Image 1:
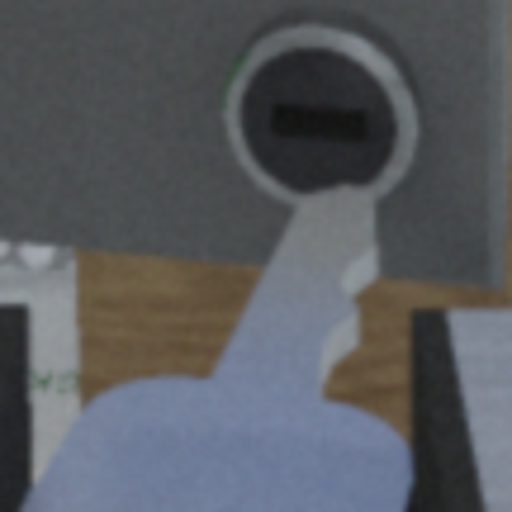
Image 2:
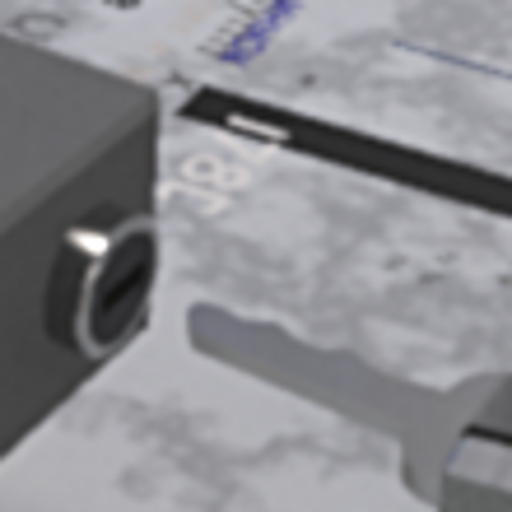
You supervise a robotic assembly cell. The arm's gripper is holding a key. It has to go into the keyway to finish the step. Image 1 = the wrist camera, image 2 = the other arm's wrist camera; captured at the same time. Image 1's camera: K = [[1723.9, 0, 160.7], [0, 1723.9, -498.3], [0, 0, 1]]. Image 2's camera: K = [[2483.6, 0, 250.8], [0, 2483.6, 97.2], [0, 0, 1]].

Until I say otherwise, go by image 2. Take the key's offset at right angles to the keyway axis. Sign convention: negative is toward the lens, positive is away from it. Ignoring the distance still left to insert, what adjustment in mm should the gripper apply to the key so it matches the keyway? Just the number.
-5.6
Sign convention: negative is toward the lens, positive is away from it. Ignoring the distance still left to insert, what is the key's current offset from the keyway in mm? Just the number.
5.6
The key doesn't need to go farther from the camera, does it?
No, it doesn't.
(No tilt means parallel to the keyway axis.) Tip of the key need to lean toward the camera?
Yes
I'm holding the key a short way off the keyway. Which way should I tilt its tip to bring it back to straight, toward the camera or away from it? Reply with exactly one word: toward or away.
toward
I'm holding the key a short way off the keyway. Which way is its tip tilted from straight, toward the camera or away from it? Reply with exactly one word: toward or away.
away
